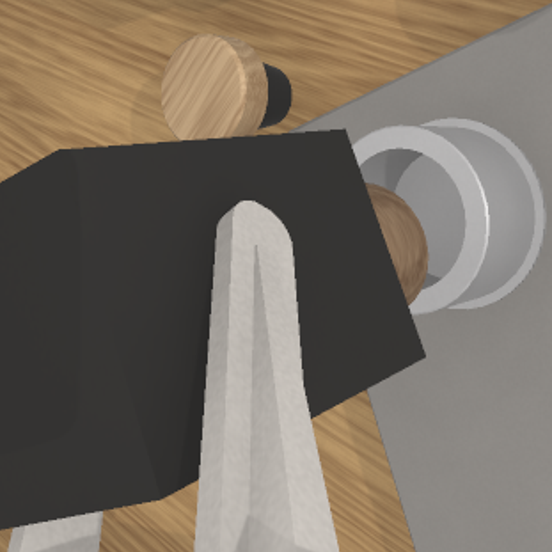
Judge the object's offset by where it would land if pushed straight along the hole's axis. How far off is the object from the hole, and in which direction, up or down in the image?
5.0 mm down

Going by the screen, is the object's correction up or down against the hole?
The correction is up on the screen.

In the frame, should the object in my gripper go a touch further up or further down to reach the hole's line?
up

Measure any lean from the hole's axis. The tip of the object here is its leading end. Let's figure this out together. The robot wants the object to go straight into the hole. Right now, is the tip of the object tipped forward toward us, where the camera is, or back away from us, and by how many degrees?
Back away from us, 2.3 degrees.

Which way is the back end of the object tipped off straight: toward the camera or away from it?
The back end is tipped toward the camera.

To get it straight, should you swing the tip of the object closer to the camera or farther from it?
closer

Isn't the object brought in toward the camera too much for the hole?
Yes

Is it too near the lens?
Yes

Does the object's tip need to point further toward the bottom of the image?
Yes

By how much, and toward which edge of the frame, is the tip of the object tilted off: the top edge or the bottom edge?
3.3° toward the top edge

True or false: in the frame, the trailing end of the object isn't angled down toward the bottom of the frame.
False
